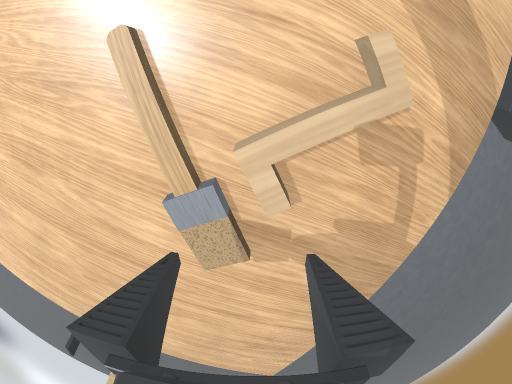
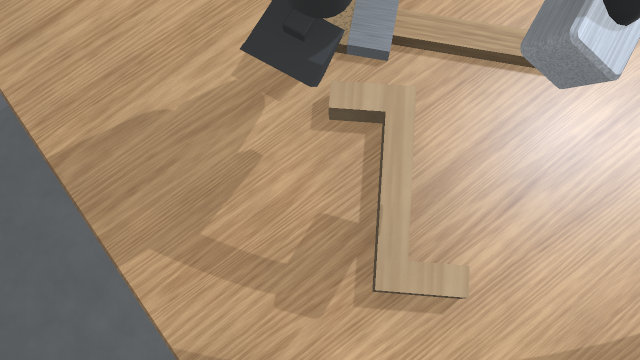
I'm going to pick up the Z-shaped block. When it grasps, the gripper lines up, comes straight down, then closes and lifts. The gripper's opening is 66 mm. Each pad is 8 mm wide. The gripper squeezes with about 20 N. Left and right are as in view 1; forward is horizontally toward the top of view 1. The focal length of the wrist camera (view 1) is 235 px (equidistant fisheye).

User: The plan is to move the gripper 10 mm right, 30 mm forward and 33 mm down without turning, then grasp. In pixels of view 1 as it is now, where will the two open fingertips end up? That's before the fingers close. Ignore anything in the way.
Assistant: (204, 180) and (319, 180)

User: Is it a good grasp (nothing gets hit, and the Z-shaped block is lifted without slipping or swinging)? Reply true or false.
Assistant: false
